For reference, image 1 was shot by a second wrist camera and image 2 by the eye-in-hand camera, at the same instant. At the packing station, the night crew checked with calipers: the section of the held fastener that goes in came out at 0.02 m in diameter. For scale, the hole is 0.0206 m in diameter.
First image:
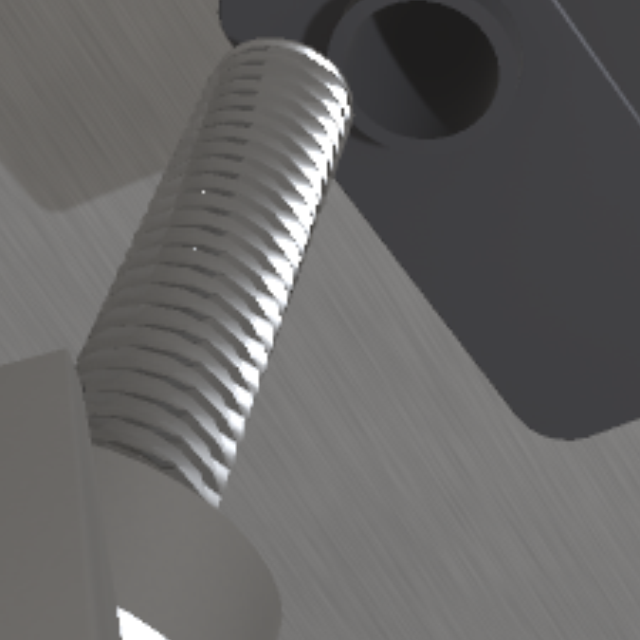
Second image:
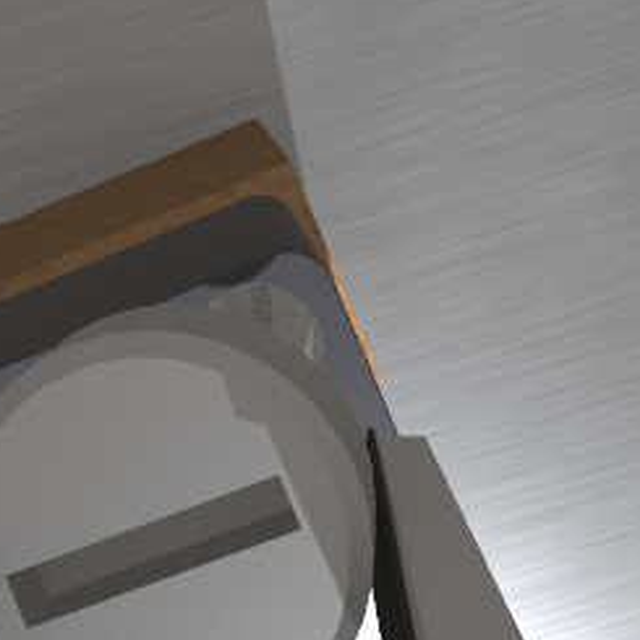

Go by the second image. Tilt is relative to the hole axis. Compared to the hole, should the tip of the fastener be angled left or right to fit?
Left.
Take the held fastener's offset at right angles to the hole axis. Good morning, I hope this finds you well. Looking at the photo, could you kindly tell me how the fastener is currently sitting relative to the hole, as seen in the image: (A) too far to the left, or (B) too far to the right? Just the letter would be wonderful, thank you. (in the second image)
B
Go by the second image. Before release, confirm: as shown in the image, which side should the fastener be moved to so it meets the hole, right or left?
Left
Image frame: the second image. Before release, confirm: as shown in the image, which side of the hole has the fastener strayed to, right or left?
Right
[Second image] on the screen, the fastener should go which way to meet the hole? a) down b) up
a
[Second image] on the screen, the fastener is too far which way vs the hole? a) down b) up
b
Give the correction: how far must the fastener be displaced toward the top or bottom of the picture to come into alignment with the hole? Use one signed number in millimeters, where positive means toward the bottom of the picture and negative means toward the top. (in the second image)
+16 mm
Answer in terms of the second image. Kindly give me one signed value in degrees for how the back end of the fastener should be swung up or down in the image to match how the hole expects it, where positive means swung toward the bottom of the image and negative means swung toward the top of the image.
+2°
